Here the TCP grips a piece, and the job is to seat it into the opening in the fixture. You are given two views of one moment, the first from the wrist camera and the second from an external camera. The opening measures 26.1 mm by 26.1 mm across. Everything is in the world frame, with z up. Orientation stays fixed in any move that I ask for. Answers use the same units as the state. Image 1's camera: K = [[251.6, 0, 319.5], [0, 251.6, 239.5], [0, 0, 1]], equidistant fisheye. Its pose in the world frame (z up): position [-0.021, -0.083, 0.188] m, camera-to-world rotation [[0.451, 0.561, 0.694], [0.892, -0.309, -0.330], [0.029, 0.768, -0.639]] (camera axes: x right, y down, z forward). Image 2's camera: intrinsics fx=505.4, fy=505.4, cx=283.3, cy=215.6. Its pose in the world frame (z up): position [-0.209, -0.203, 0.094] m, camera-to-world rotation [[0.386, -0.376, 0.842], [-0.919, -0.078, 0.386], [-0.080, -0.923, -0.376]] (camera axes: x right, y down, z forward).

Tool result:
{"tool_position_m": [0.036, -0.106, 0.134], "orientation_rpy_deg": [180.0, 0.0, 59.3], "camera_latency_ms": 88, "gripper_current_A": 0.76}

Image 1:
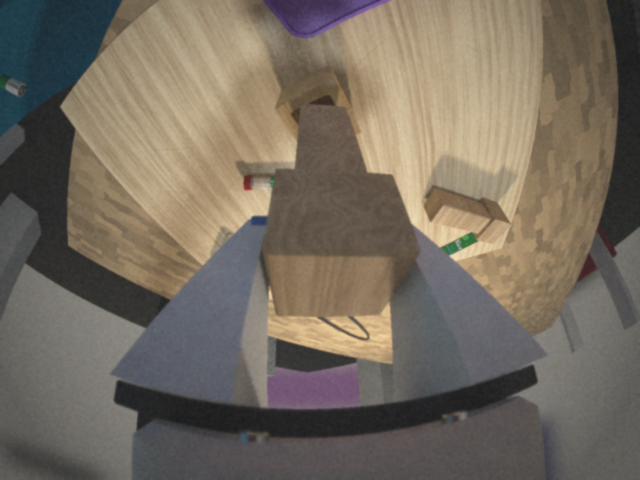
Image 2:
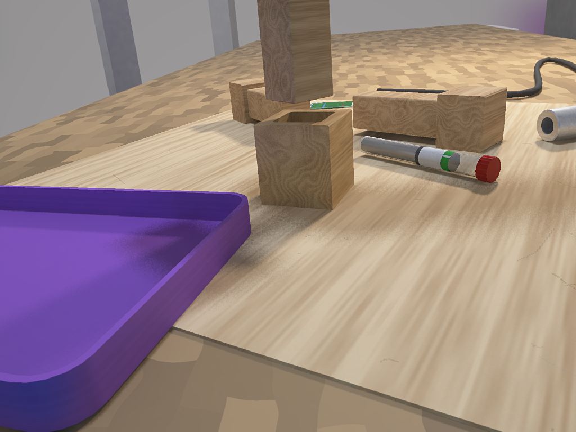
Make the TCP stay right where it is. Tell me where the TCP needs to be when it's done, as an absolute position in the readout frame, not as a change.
[0.036, -0.106, 0.134]
